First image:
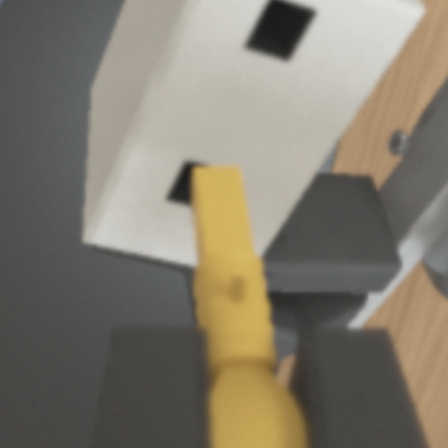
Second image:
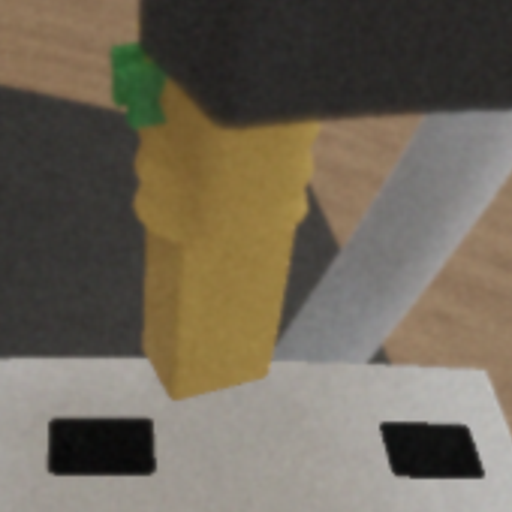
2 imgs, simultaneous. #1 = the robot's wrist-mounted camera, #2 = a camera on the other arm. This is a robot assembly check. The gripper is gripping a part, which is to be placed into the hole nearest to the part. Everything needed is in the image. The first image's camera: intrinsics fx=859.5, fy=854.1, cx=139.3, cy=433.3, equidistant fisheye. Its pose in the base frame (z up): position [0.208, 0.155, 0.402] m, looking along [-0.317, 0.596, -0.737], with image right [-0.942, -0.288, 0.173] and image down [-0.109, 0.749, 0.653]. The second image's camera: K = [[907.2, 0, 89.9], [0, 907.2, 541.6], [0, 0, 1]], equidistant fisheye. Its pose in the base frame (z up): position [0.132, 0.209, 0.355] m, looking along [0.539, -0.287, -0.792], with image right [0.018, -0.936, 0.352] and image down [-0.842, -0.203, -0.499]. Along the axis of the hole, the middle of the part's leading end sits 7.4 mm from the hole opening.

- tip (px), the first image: [215, 187]
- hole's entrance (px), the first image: [195, 185]
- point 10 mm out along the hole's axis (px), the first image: [199, 243]
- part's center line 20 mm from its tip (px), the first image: [234, 332]
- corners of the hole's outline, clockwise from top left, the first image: [185, 159], [227, 170], [205, 210], [164, 200]
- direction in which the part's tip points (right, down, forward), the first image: [-0.05, -0.88, 0.46]
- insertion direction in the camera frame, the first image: [0.00, -0.87, 0.50]
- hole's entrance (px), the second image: [101, 445]
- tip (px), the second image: [205, 364]
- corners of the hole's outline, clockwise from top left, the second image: [50, 417], [151, 417], [155, 474], [48, 474]
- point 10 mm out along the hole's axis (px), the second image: [102, 339]
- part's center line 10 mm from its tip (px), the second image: [217, 246]
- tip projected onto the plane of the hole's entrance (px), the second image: [196, 439]
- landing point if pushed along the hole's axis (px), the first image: [211, 145]
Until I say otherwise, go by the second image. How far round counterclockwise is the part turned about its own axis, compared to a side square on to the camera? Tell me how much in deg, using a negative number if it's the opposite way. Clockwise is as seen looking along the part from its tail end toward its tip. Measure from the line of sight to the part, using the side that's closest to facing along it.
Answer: 28
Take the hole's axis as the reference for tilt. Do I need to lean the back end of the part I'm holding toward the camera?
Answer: No.
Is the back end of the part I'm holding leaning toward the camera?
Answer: Yes.
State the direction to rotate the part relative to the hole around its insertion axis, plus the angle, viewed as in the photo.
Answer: clockwise, 19°
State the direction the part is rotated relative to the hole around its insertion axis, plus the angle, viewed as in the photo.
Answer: counterclockwise, 19°
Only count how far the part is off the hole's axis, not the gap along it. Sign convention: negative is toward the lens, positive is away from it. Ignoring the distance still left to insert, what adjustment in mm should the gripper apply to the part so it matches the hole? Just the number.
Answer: -1
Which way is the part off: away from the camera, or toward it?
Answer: away
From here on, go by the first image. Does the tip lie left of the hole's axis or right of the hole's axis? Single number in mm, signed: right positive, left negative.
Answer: 2
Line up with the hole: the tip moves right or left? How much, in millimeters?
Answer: 2 mm left
